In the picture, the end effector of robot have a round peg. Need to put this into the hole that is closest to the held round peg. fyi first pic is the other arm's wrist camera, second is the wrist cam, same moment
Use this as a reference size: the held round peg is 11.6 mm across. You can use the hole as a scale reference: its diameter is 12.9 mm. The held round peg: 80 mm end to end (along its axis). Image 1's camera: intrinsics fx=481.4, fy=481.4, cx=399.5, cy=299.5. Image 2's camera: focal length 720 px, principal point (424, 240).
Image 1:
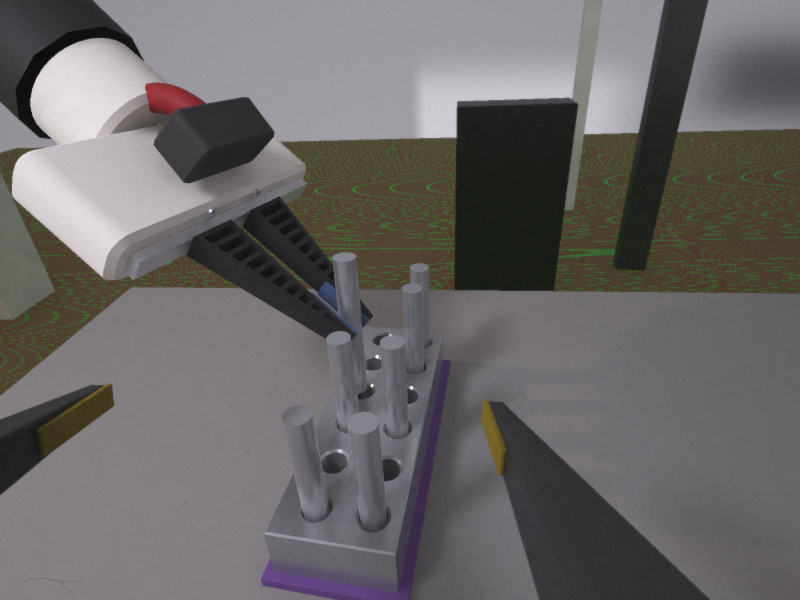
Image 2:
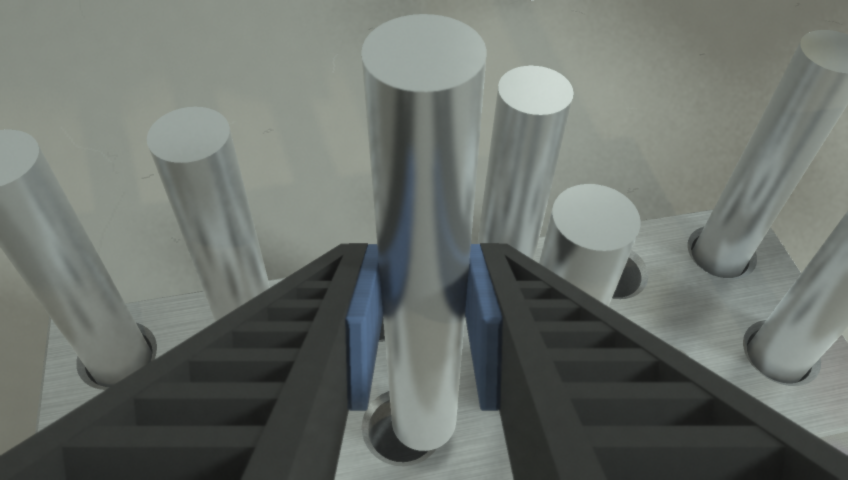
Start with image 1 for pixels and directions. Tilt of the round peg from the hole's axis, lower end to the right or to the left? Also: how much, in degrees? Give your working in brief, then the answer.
Lower end at (357, 387)
50 mm back along its center line: (349, 310)
If it were straight, that would be at (348, 311)
The difference has a component of 1.3 px to the right
At about 1.96 px/mm, that's 1.3 / 1.96 = 0.7 mm
Its top leans asin(0.7 / 50) = 1° that way, so its lower end points to the left
=> Left, 1°

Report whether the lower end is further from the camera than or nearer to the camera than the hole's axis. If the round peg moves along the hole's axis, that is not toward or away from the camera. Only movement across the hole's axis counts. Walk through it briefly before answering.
Image 1: lower end at (357, 387), hole at (362, 390)
Image 2: lower end at (423, 419), hole at (402, 426)
Let g be the gap along the axis, d the offset away from image 1's camera, and s the offset to the right in image 1
s ≈ -2.8 mm
In image 1 it looks 2.0 mm out along the axis: 0.76 g + 0.65 d = 2.0
In image 2 it looks 3.8 mm across the axis (right is positive): -0.86 d - 0.51 s = 3.8
Solving: g = 5.0 mm, d = -2.8 mm
=> Nearer

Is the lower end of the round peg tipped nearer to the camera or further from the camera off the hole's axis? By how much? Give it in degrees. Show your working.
If it were straight, the round peg would be seen about 50° from end-on
It's seen about 51° from end-on
Its top leans 51 - 50 = 1° further from the camera, so its lower end points nearer to the camera
=> Nearer, 1°
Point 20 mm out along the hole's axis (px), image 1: (359, 362)
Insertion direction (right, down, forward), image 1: [0.04, 0.86, 0.50]
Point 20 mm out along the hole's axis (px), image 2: (402, 375)
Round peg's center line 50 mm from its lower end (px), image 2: (423, 249)
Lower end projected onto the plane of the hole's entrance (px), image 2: (423, 431)
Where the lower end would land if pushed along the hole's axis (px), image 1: (357, 394)
